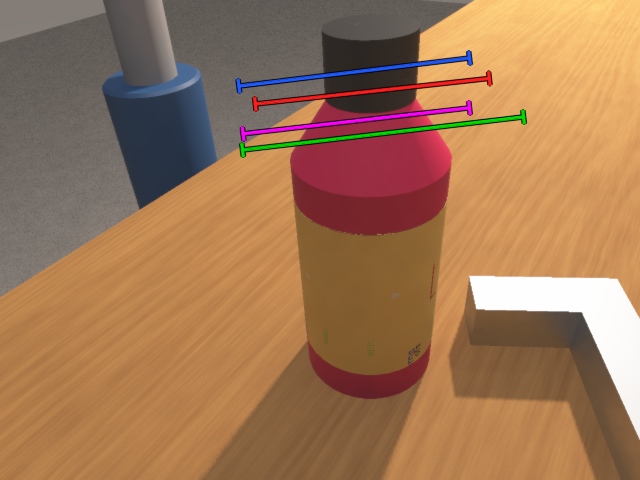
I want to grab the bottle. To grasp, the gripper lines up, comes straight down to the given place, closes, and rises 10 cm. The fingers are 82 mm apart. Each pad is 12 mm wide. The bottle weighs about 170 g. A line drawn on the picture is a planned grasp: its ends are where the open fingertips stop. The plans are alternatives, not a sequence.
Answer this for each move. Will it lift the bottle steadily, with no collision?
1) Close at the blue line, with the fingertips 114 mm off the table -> No
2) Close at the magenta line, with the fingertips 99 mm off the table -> No
